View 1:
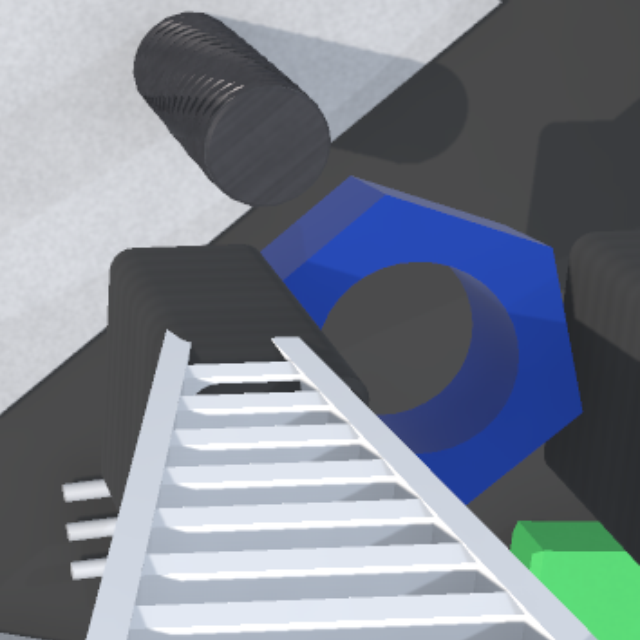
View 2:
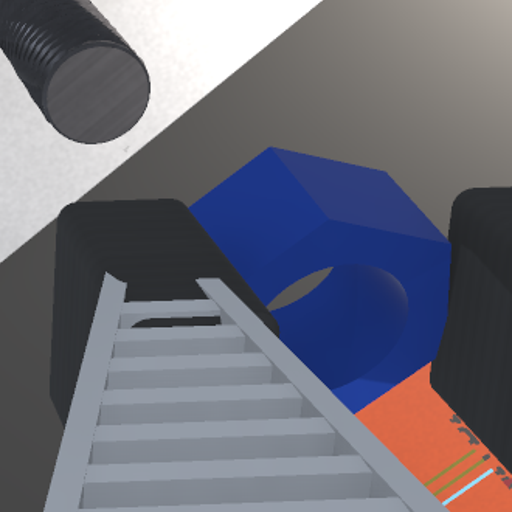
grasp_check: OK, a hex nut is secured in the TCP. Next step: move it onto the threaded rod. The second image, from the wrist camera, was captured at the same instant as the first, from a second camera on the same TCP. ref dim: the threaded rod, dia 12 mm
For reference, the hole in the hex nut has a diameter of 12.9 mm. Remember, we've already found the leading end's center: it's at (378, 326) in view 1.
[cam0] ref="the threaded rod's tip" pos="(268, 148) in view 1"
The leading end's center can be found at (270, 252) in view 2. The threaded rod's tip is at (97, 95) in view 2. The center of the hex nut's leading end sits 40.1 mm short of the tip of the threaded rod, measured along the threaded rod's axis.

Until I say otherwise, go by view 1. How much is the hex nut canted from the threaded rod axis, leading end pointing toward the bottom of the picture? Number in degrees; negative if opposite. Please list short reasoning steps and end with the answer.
Leading end at (378, 326)
10 mm back along its center line: (416, 357)
If it were straight, that would be at (430, 384)
The difference has a component of 25.7 px toward the top of the picture
At about 14.1 px/mm, that's 25.7 / 14.1 = 1.8 mm
Its rear end leans asin(1.8 / 10) = 10° that way, so its leading end points toward the bottom of the picture
Answer: 10
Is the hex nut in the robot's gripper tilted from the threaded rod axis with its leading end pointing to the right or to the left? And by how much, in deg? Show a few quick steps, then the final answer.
Leading end at (378, 326)
10 mm back along its center line: (416, 357)
If it were straight, that would be at (430, 384)
The difference has a component of 16.0 px to the left
At about 15.18 px/mm, that's 16.0 / 15.18 = 1.1 mm
Its rear end leans asin(1.1 / 10) = 6° that way, so its leading end points to the right
Answer: 6° right
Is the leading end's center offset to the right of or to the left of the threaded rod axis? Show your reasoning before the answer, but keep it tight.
Leading end at (378, 326), threaded rod at (268, 148)
Gap along the axis ≈ 40.1 mm
Pushed straight on, it lands at (229, 159)
Its miss has a component of 38.3 px to the left
Scale that way ≈ 10.9 px/mm
Offset = 38.3 / 10.9 = 3.5 mm
Answer: left
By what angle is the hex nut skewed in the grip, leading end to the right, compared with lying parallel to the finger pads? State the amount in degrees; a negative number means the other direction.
7
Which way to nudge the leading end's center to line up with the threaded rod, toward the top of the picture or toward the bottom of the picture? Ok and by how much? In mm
1.1 mm up
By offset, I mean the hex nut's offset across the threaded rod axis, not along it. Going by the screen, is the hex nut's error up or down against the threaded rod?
The error is down on the screen.
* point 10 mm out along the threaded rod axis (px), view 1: (301, 181)
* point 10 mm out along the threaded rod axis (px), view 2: (124, 130)
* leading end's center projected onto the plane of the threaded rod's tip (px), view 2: (131, 84)
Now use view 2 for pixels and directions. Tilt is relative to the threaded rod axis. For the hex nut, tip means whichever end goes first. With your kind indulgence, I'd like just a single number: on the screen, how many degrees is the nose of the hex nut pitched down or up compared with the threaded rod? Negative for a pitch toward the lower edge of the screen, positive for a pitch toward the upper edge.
+11°
